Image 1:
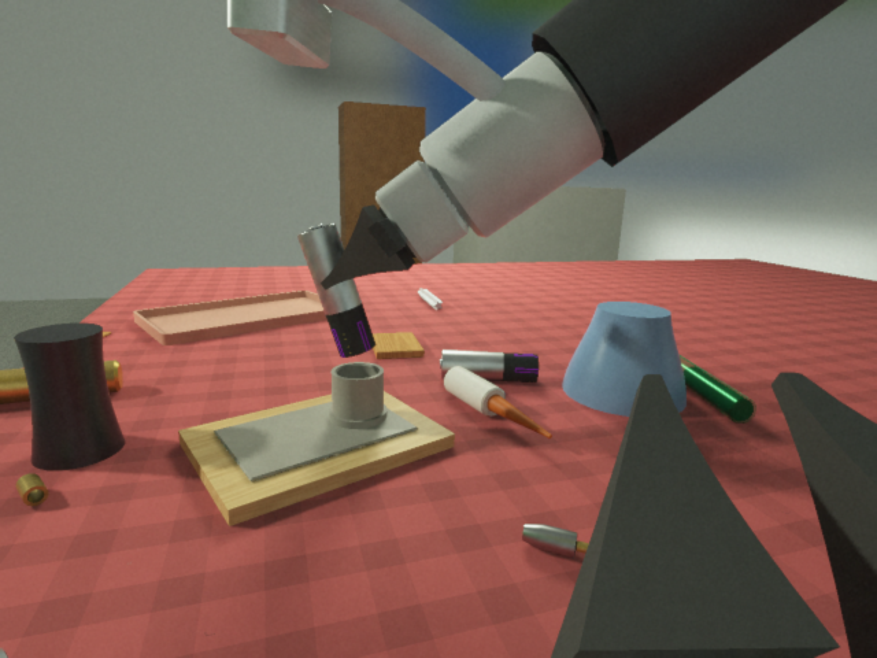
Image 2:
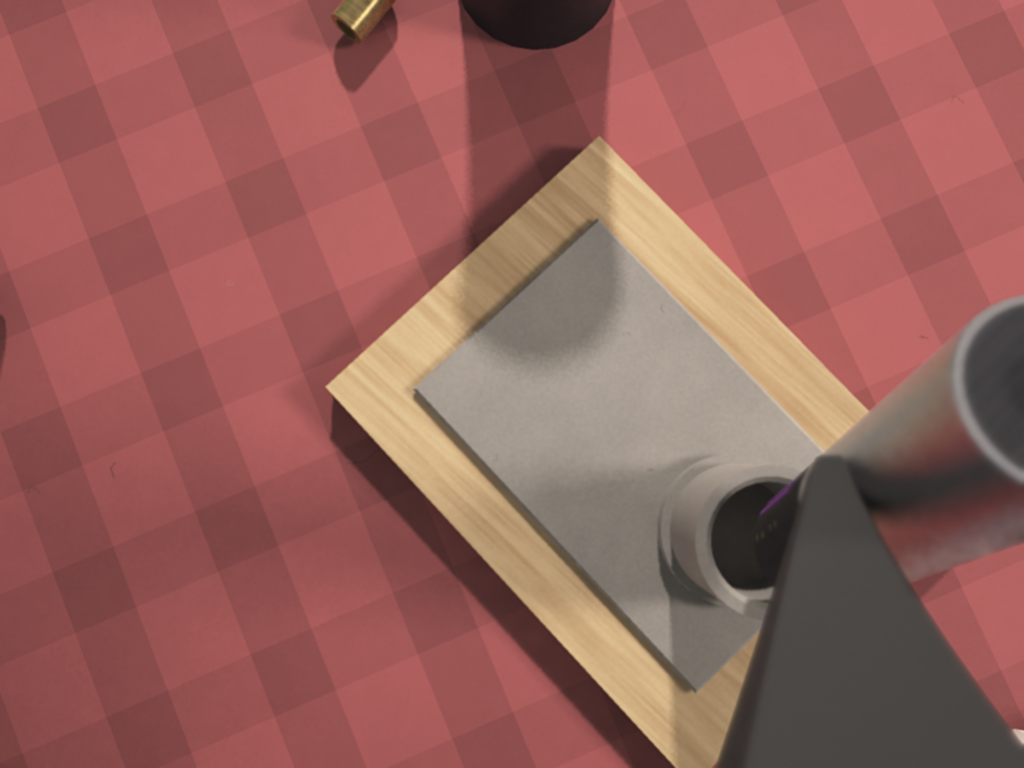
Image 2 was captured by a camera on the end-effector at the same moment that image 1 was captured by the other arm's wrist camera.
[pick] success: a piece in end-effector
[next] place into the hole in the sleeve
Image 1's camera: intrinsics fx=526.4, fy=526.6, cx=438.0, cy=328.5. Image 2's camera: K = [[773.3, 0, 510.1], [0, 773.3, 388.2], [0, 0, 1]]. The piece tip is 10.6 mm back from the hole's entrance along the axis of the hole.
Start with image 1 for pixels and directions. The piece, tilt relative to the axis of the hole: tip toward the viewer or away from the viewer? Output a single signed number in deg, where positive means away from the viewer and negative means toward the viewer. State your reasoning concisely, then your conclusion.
If it were straight, the piece would be seen about 72° from end-on
It's seen about 76° from end-on
Its back end leans 76 - 72 = 4° away from the viewer, so its tip points toward the viewer
So: -4
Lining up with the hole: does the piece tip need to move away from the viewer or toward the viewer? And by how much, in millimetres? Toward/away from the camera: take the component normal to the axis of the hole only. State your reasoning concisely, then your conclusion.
Image 1: tip at (358, 350), hole at (357, 370)
Image 2: tip at (814, 547), hole at (772, 542)
Let g be the gap along the axis, d the offset away from image 1's camera, and s the offset to the right in image 1
s ≈ 0.5 mm
In image 1 it looks 11.2 mm out along the axis: 0.94 g + 0.34 d = 11.2
In image 2 it looks 6.7 mm out along the axis: 0.33 g + 0.79 d + 0.51 s = 6.7
Solving: g = 10.6 mm, d = 3.7 mm
So: 3.7 mm toward
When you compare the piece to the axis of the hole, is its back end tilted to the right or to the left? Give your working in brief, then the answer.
Tip at (358, 350)
50 mm back along its center line: (328, 264)
If it were straight, that would be at (357, 261)
The difference has a component of 28.9 px to the left
At about 1.9 px/mm, that's 28.9 / 1.9 = 15.2 mm
Its back end leans asin(15.2 / 50) = 18° that way, so its tip points to the right
So: Left
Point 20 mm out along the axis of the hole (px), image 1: (357, 336)
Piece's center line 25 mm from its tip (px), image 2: (872, 512)
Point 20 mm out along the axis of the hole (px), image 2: (814, 556)
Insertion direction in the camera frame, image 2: [0.00, 0.09, 1.00]
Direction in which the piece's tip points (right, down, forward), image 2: [0.03, 0.39, 0.92]
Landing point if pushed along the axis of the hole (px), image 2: (792, 540)
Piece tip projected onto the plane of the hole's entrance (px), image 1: (358, 368)
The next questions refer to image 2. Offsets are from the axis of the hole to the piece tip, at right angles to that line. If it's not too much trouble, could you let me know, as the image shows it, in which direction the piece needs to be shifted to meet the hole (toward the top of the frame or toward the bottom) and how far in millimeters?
Toward the bottom of the frame, 1.5 mm
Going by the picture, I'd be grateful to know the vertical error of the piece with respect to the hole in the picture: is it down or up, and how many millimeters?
Up, 1.5 mm
